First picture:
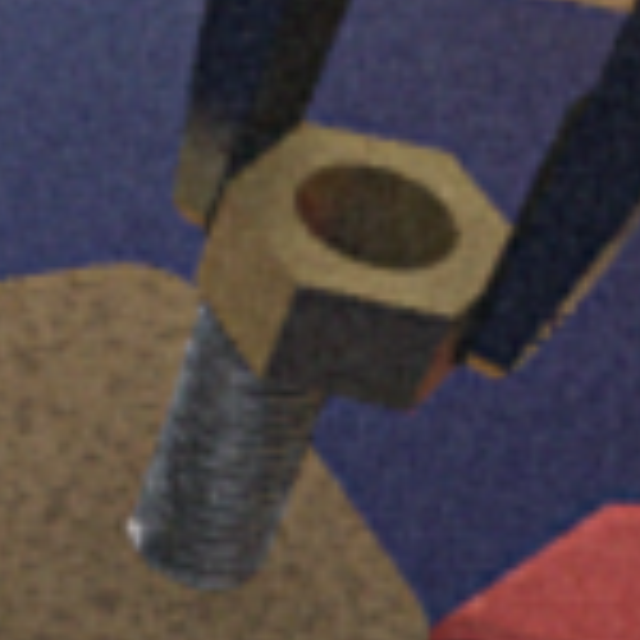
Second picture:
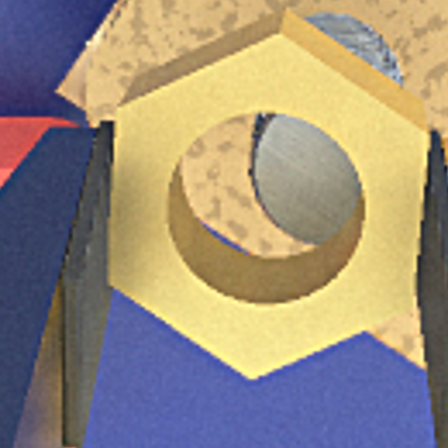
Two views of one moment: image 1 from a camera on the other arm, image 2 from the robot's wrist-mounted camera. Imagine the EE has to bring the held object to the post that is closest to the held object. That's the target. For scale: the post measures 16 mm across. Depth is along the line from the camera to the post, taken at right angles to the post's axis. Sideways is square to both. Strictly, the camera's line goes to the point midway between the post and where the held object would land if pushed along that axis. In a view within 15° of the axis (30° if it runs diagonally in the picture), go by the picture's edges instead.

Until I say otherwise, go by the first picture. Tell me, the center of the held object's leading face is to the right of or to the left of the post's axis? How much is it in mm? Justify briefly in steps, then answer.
Leading end at [335, 313], post at [285, 291]
Gap along the axis ≈ 0.5 mm
Pushed straight on, it lands at [334, 317]
Its miss has a component of 54.4 px right
Scale that way ≈ 9.99 px/mm
Offset = 54.4 / 9.99 = 5.4 mm
Answer: 5.4 mm right

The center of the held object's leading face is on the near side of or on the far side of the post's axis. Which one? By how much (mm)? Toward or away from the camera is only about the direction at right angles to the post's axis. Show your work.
The first picture: leading end at [335, 313], post at [285, 291]
The second picture: leading end at [272, 168], post at [335, 169]
Let g be the gap along the axis, d the offset away from the first picture's camera, and s the offset to the right in the first picture
s ≈ 5.4 mm
In the first picture it looks -0.6 mm out along the axis: 0.78 g + 0.63 d - 0.01 s = -0.6
In the second picture it looks -0.4 mm out along the axis: 0.25 g + 0.95 d + 0.17 s = -0.4
Solving: g = 0.5 mm, d = -1.5 mm
Answer: 1.5 mm to the near side
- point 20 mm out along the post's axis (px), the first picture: [338, 142]
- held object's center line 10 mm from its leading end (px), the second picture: [267, 198]
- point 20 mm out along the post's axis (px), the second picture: [339, 231]
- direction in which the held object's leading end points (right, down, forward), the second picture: [0.04, -0.18, 0.98]
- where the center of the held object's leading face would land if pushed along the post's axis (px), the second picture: [272, 167]

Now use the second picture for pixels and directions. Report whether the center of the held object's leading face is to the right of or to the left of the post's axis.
left

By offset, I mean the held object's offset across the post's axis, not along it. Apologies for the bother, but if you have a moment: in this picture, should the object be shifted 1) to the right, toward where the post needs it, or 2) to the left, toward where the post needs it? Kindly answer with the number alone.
1
